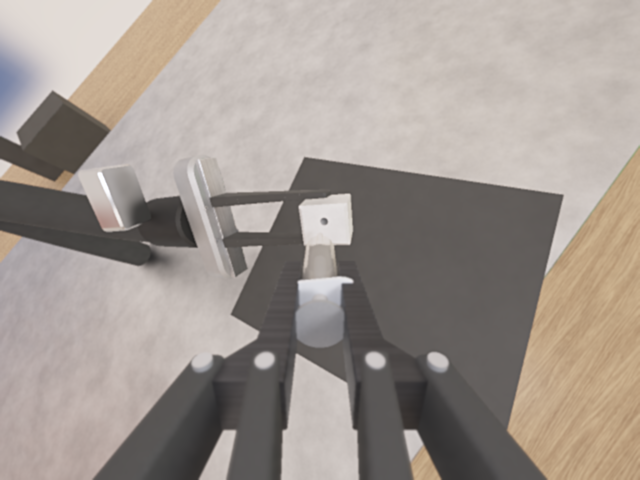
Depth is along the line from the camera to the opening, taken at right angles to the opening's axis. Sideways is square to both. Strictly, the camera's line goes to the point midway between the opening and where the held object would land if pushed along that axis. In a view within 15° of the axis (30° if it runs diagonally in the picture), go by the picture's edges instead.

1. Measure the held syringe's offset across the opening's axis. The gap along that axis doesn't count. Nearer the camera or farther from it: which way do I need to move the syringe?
Nearer the camera.
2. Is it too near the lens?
No
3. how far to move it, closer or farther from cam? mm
closer, 3.7 mm
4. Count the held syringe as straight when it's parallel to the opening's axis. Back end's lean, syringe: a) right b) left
a
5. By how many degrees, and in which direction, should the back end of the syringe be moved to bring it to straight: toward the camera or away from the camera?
5°, away from the camera
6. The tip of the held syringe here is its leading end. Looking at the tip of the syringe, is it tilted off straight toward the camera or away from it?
Away
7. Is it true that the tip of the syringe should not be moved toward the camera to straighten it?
No
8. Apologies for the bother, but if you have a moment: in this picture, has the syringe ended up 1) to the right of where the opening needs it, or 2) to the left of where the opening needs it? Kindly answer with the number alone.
1
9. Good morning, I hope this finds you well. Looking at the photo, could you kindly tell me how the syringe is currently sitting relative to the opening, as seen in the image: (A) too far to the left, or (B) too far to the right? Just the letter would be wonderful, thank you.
B
